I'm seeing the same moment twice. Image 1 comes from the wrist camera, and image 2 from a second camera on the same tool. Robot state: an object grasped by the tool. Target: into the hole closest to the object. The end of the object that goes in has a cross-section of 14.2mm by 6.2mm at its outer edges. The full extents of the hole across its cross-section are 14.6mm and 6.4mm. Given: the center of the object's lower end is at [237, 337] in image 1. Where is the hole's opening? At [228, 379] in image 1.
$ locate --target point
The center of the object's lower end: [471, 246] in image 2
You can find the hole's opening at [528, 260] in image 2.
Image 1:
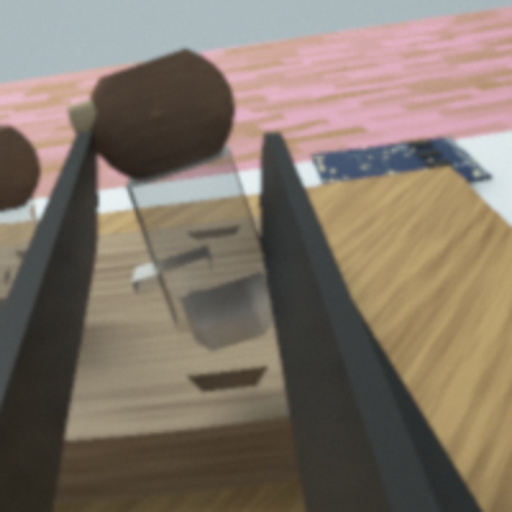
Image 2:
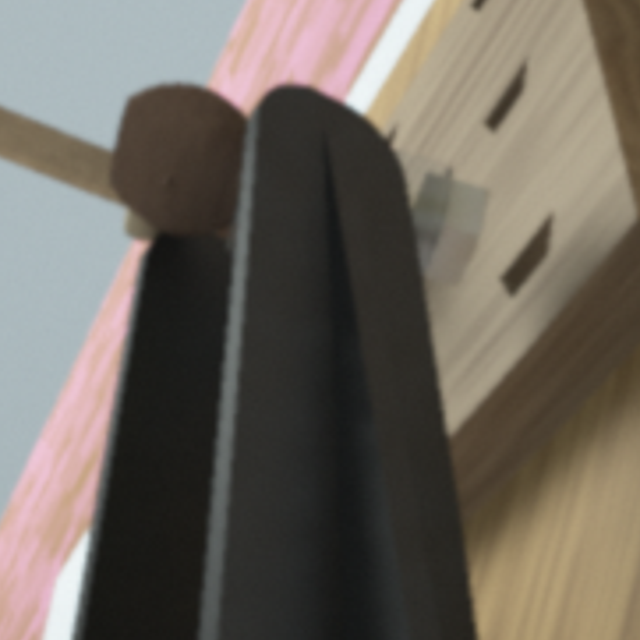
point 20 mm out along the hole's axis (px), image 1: [215, 274]
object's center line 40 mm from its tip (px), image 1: [156, 103]
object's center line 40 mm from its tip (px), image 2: [169, 157]
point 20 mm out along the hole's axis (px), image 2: [395, 210]
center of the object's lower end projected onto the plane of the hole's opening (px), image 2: [540, 271]
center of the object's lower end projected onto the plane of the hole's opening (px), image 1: [243, 390]
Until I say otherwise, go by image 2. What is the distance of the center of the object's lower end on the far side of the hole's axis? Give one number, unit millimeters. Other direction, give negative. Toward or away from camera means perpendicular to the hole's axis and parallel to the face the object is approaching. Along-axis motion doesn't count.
-4.8
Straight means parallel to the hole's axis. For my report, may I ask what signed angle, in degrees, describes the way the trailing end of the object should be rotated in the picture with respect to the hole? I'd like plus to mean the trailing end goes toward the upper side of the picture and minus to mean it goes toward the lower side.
+4.7°
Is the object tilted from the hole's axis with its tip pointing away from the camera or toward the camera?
toward
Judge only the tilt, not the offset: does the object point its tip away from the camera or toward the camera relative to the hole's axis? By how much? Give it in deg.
toward, 12.4°
